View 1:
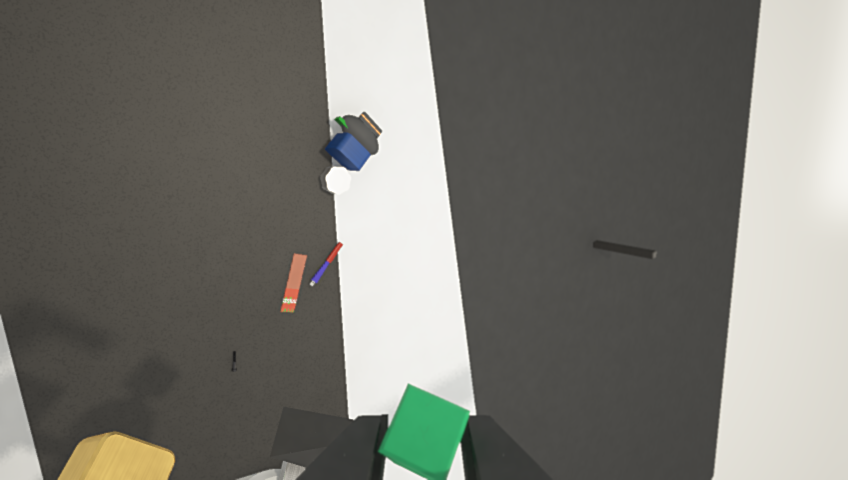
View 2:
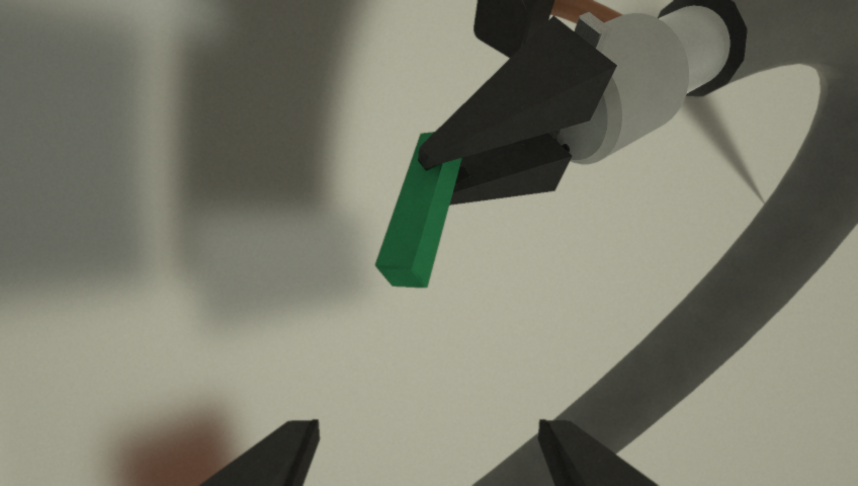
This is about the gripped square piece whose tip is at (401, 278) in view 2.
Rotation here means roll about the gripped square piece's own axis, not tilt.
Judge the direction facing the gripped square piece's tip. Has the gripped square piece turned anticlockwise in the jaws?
Yes
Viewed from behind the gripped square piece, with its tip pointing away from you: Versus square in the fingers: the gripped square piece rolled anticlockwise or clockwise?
Clockwise
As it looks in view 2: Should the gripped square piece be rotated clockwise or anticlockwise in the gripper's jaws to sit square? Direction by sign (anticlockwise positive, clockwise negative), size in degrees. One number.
-23
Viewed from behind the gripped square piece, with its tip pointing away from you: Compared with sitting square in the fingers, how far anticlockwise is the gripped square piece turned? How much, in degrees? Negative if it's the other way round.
-23
